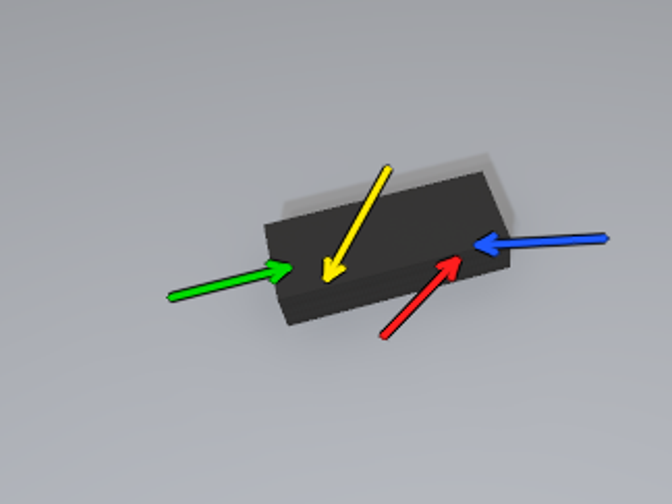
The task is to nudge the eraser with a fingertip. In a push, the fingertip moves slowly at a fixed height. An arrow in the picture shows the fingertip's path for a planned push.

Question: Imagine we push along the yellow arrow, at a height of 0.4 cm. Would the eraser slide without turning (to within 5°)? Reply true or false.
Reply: false
